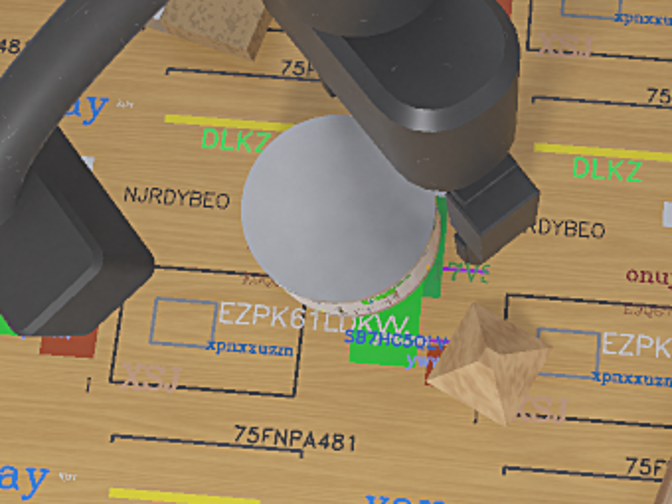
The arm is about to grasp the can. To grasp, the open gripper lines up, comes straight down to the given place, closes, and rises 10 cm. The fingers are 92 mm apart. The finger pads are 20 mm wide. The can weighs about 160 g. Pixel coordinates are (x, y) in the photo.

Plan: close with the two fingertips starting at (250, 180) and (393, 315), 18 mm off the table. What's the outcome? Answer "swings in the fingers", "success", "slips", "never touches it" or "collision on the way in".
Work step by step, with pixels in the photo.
Way in: clear.
The fingers overlap it by 17 mm from their tips.
Width at the pads: 83 mm
Once gripped, the pads press on it about 10° from head-on.
Weight: about 160 g
Center of mass: (345, 218), 17 mm horizontally from the middle of where it's gripped
The pads can hold that.
Answer: success
